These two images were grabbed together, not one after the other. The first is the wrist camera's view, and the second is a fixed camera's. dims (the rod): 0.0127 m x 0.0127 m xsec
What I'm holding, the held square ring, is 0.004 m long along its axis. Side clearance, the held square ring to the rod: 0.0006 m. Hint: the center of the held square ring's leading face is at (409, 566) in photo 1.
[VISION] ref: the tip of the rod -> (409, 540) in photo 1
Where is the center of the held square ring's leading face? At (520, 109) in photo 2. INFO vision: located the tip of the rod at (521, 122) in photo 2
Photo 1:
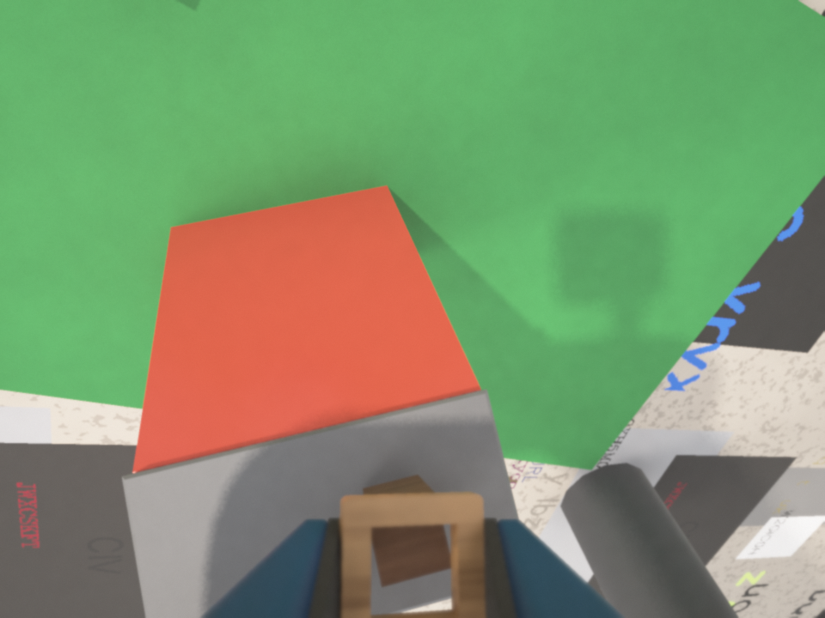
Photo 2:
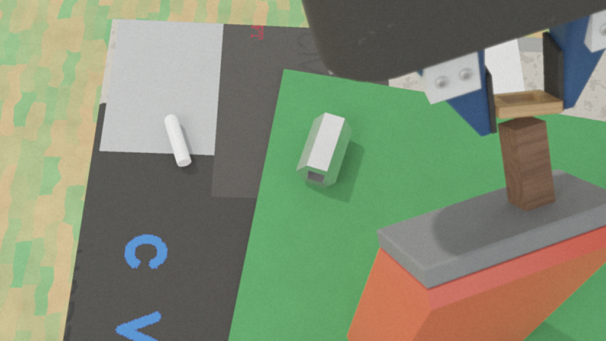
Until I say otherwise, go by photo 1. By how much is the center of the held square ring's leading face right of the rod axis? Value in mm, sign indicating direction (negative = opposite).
-0.5
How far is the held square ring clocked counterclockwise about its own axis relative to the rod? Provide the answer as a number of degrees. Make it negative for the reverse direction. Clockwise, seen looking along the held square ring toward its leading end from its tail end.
-13
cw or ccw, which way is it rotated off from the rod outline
cw
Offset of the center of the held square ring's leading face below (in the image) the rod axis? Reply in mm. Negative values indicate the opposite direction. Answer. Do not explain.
+2.9
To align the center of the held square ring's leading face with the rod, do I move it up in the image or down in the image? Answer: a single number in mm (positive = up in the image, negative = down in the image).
+2.9
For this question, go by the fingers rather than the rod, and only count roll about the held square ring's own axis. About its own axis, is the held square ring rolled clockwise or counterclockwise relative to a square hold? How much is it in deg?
0°
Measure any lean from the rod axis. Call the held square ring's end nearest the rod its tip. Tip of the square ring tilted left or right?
Left
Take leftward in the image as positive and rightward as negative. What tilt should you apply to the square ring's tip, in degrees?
-7°
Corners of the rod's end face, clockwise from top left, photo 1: (365, 512), (436, 494), (453, 567), (381, 587)
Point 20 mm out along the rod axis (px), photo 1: (421, 569)
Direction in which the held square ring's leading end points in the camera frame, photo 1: [-0.22, 0.18, 0.96]
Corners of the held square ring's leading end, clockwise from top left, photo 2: (480, 105), (540, 99), (563, 113), (499, 119)
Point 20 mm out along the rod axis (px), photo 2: (514, 70)
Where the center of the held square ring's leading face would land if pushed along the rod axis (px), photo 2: (522, 124)
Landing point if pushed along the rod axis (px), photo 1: (406, 557)
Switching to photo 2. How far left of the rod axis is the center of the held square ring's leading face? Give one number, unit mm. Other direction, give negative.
-0.4
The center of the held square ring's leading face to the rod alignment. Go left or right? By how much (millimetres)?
0.4 mm left
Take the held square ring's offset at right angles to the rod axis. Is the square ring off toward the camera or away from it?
toward
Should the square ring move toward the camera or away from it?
away
